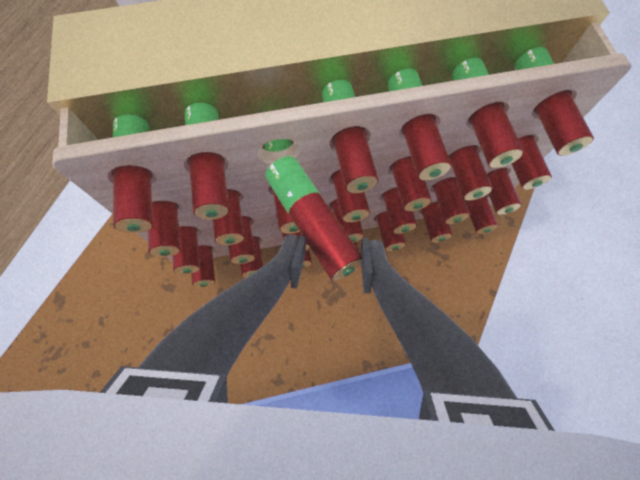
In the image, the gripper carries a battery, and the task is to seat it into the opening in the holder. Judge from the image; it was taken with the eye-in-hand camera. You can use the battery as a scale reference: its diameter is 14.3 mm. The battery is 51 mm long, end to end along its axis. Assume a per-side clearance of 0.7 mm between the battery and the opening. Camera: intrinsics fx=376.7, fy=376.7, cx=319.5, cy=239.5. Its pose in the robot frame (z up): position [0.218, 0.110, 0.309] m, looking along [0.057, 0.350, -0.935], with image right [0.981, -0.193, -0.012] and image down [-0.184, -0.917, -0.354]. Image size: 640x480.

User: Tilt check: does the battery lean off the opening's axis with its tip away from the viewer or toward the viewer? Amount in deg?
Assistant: 1° away
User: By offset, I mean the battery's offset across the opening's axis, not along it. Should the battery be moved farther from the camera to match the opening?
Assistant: Yes
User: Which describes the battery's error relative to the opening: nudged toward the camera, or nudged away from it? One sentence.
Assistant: It's nudged toward the camera.
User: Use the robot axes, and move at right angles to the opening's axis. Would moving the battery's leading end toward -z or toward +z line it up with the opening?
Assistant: -z
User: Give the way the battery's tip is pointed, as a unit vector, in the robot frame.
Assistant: [-0.34, 0.94, -0.01]
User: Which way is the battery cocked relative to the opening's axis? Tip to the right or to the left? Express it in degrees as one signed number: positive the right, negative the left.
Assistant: -20
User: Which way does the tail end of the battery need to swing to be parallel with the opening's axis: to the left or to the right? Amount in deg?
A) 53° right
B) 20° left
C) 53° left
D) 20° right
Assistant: B
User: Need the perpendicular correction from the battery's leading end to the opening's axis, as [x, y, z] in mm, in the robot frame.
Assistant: [0.5, 0.0, -6.7]
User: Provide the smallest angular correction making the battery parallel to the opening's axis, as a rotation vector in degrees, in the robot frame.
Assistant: [1, 0, -20]
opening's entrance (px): (279, 152)
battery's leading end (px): (280, 168)
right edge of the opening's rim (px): (297, 149)
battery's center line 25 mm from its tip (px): (312, 216)
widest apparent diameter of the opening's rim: 36 px
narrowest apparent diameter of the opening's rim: 21 px
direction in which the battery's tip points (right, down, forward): [-0.52, -0.79, 0.32]
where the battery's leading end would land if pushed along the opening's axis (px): (276, 143)
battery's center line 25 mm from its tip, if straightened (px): (291, 224)
